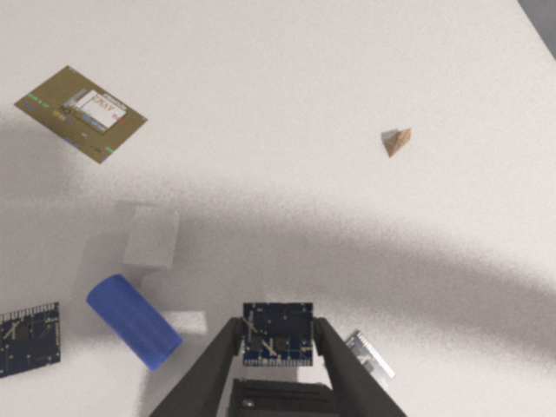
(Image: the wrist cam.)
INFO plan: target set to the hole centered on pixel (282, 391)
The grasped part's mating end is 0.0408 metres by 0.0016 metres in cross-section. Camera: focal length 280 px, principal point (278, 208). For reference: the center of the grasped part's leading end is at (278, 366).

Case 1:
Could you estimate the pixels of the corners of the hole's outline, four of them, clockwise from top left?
(243, 388), (318, 392), (320, 394), (244, 389)
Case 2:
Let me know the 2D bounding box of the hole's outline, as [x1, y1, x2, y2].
[243, 388, 320, 394]
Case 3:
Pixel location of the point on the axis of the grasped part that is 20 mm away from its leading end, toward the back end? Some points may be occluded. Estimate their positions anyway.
(278, 331)
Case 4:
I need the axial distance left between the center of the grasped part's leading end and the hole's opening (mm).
11.0
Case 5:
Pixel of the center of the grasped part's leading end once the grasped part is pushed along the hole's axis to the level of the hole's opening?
(276, 388)
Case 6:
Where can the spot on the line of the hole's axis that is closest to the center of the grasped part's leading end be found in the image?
(284, 368)
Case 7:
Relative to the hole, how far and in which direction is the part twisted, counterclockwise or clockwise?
It's twisted 9° clockwise.
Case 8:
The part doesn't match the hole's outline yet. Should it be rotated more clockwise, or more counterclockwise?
It should be rotated more counterclockwise.
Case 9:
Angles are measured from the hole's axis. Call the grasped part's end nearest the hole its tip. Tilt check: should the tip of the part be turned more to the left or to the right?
left
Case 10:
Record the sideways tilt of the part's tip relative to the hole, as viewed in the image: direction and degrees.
Right, 4°
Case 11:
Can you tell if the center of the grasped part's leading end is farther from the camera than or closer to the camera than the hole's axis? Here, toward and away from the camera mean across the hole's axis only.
Farther
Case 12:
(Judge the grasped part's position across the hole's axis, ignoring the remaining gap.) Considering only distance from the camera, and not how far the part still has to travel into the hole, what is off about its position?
It is too far from the camera
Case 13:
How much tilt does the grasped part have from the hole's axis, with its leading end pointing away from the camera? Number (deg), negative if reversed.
+20
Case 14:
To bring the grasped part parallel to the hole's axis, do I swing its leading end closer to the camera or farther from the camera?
Closer
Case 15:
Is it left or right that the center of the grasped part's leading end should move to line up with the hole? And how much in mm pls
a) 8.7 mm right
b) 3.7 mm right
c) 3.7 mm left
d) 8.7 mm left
b
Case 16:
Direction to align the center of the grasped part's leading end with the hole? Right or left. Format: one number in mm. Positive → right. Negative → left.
+3.7
